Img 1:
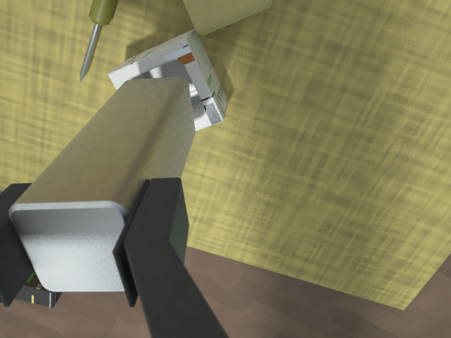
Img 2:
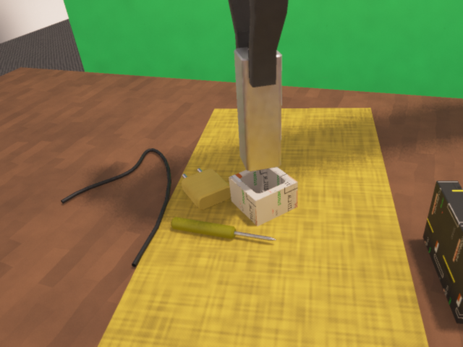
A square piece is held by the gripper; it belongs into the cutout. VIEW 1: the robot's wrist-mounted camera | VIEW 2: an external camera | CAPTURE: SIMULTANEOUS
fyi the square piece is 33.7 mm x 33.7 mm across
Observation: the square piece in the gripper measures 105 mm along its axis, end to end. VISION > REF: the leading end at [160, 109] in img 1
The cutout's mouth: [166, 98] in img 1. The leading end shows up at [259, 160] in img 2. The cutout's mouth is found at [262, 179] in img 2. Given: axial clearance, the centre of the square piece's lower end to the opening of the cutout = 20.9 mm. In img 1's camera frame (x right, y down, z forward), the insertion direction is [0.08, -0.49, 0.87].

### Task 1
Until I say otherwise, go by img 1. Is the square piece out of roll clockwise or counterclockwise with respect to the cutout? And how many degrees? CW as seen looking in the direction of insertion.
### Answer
clockwise, 18.5°
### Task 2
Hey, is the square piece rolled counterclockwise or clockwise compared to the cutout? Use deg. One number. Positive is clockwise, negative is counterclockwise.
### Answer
18.5
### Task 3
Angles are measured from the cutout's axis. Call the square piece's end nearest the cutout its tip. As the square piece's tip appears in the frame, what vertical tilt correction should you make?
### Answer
Tip tilted down
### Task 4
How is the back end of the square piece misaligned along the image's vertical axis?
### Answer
Tilted down
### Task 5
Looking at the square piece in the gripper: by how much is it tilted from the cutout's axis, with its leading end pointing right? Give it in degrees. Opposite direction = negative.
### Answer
-0.5
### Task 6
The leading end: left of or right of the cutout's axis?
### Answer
right
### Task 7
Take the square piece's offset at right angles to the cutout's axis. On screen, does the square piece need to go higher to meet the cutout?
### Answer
No
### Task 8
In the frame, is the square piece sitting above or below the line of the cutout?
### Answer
Above
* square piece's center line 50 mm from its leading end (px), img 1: [133, 157]
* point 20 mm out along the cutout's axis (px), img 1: [158, 110]
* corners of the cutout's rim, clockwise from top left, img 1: [125, 81], [180, 57], [207, 114], [154, 134]
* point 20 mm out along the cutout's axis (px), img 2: [261, 162]
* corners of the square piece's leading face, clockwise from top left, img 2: [240, 155], [270, 150], [280, 166], [248, 172]
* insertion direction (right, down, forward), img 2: [0.09, 0.83, 0.56]
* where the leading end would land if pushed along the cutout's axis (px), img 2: [261, 178]
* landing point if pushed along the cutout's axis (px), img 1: [168, 96]
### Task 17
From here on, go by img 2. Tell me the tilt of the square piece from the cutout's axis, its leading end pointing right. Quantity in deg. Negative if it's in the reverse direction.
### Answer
-1.8
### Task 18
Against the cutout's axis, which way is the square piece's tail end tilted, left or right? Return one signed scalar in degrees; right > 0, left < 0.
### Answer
1.8
